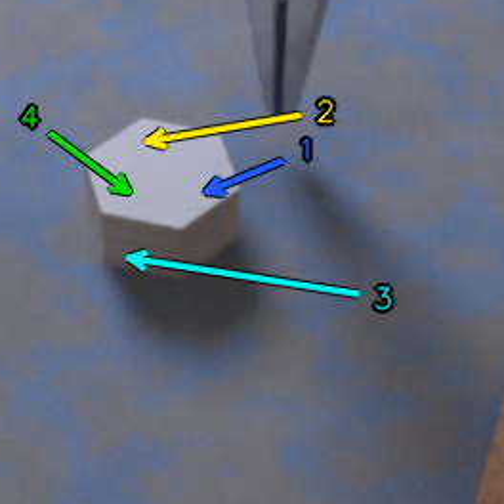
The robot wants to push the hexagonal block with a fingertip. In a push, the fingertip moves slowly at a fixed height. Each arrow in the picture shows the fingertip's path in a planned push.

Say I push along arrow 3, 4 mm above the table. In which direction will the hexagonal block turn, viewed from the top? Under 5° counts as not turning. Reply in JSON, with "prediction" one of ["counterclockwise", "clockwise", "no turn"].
{"prediction": "clockwise"}
